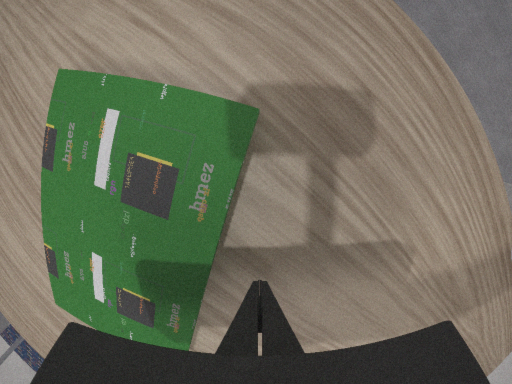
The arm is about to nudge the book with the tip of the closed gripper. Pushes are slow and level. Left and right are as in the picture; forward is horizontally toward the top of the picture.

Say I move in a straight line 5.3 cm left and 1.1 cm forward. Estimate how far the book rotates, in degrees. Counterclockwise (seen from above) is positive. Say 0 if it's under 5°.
0
